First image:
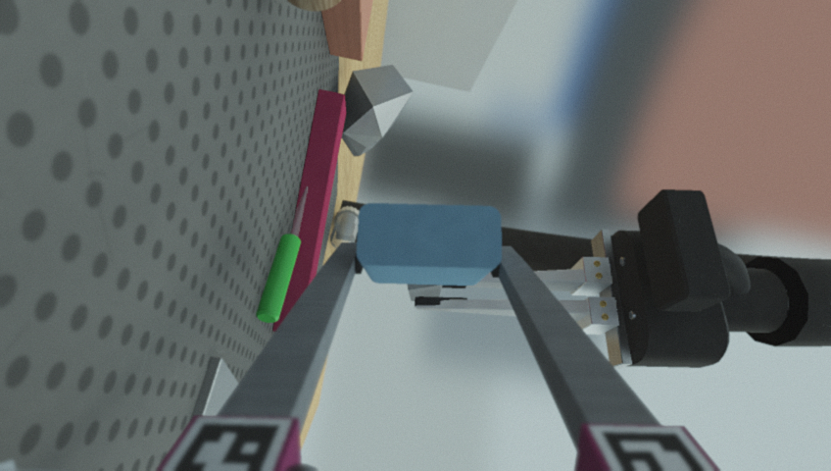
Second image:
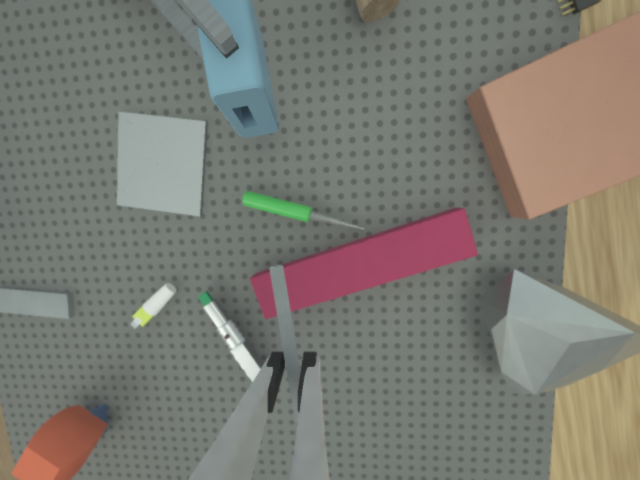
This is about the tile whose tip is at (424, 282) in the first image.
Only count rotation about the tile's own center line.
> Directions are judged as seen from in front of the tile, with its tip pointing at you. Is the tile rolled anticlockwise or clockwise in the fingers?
anticlockwise
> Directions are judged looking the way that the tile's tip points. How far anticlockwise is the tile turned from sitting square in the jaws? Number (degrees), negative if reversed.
-10.0
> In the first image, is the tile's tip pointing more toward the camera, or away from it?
toward
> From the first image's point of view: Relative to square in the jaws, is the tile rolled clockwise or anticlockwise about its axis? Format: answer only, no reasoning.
anticlockwise
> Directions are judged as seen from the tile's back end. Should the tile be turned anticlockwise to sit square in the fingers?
yes
